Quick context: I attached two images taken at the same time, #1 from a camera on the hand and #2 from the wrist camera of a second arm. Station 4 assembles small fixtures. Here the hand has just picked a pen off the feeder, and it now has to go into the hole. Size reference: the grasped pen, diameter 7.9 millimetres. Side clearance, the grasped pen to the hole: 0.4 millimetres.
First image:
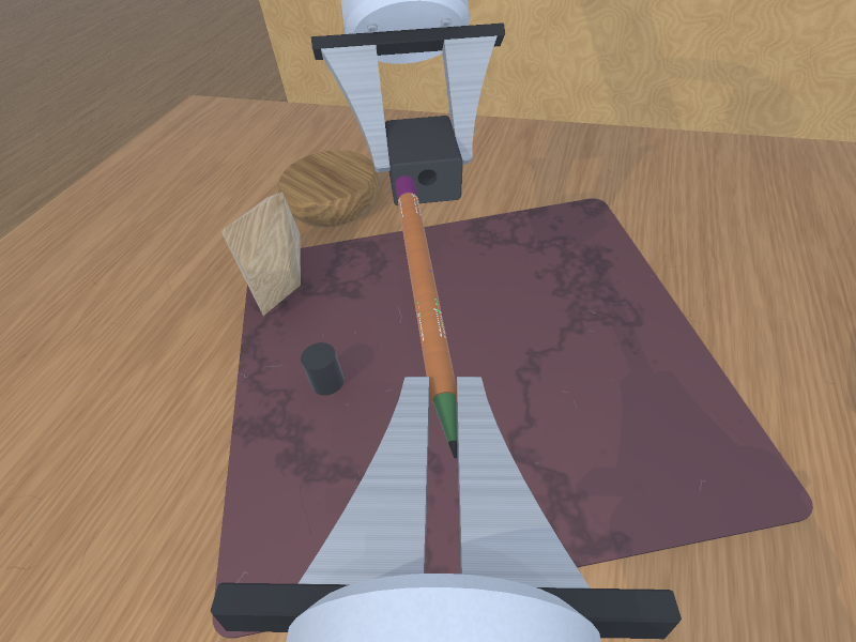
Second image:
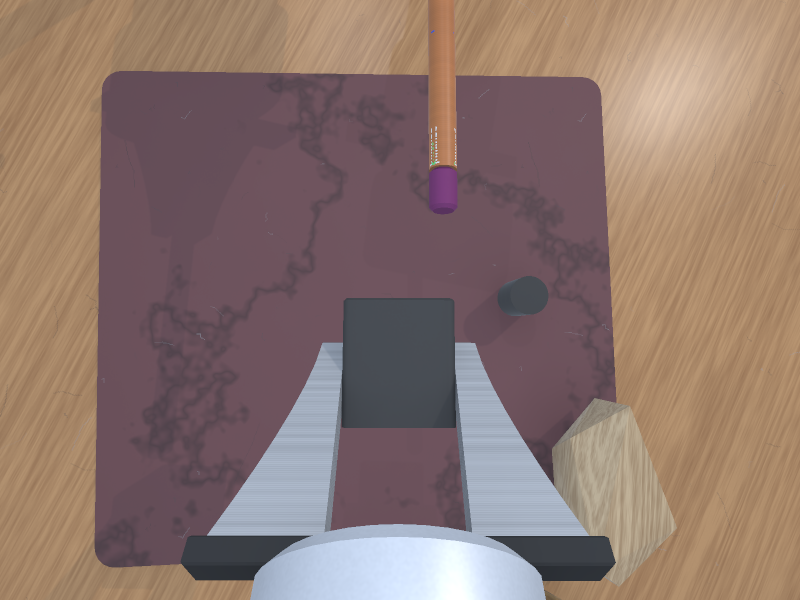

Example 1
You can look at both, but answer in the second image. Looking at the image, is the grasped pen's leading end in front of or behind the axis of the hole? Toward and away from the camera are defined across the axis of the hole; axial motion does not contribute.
In front
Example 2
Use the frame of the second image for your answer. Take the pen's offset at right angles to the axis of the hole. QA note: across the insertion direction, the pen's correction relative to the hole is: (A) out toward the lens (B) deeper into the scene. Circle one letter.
B
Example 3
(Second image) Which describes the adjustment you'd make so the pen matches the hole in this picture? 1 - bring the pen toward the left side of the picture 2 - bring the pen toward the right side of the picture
1
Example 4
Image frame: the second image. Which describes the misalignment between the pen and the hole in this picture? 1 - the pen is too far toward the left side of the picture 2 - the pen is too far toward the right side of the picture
2
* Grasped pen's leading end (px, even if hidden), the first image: (404, 182)
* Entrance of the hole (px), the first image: (427, 177)
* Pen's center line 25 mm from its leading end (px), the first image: (412, 223)
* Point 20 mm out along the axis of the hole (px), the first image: (433, 205)
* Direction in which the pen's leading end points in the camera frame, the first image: [-0.14, -0.77, 0.62]
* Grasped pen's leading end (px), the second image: (443, 210)
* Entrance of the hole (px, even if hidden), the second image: (399, 301)
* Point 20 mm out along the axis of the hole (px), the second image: (399, 237)
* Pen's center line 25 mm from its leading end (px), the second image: (442, 126)
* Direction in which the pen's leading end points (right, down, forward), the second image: [0.00, 0.99, -0.14]
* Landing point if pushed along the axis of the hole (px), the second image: (444, 293)
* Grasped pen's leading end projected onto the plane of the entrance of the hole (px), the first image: (398, 149)
